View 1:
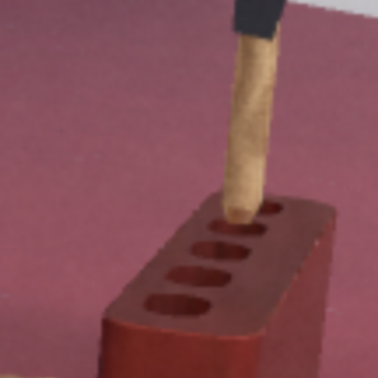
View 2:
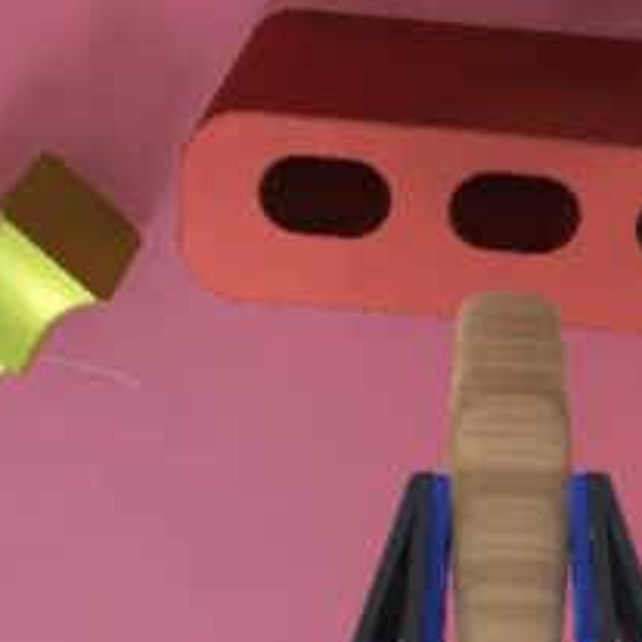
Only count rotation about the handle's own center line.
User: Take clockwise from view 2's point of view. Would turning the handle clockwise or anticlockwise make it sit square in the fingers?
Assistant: Anticlockwise

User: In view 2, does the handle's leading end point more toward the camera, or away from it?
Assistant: Away

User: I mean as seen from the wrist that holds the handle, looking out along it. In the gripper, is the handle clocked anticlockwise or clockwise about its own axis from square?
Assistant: Clockwise
